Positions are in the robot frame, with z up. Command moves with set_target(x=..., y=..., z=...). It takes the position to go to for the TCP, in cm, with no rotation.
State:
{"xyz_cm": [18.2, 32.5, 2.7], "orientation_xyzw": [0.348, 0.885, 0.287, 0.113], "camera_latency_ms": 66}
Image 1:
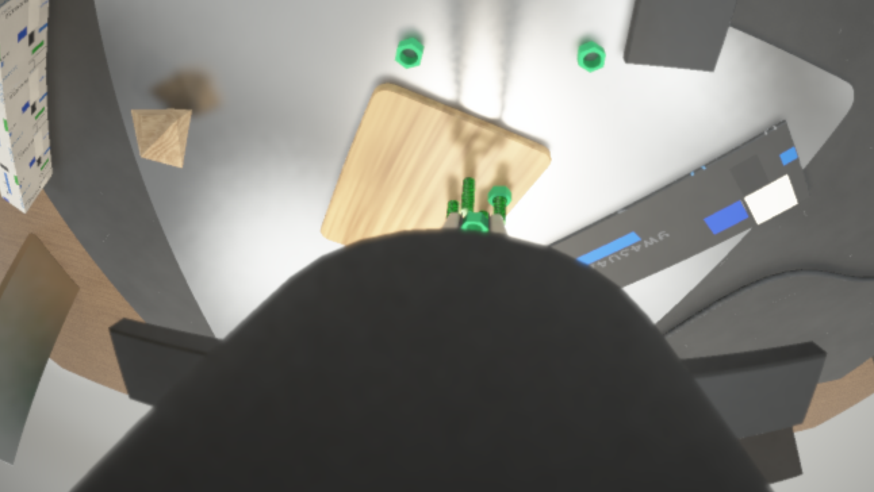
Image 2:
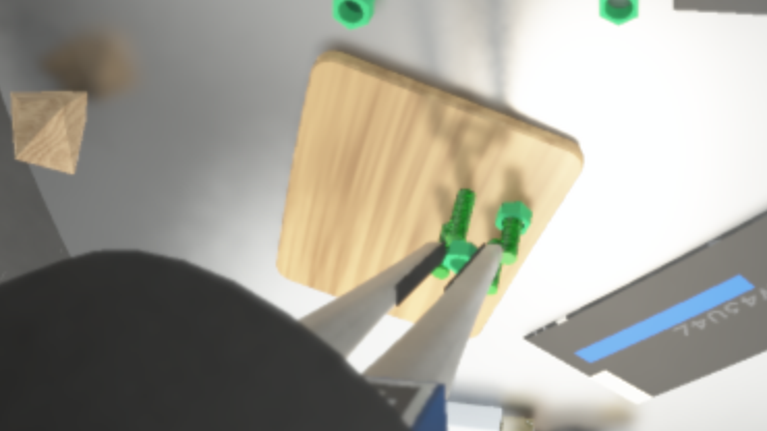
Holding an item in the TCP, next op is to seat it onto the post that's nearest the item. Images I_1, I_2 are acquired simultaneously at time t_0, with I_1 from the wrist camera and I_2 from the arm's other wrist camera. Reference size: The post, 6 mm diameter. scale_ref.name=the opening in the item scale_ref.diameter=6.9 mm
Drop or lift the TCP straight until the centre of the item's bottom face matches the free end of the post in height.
set_target(x=18.2, y=32.5, z=2.4)
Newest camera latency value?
66 ms
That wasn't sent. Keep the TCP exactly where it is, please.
set_target(x=18.2, y=32.5, z=2.7)
